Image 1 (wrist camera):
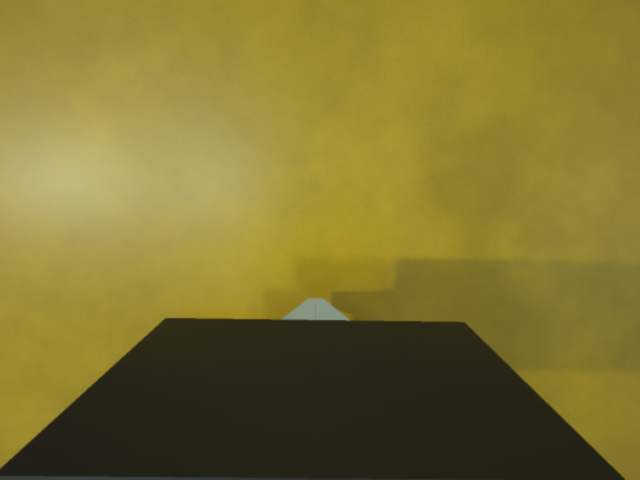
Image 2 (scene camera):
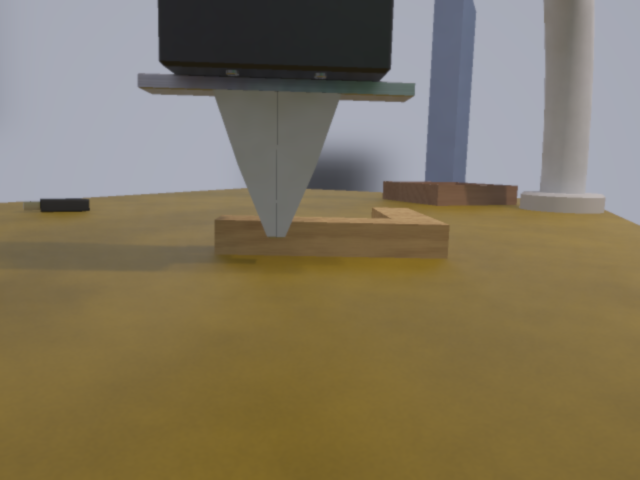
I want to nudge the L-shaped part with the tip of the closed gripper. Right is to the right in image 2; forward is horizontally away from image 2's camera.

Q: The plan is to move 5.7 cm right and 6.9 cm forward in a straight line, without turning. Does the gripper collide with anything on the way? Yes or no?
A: Yes
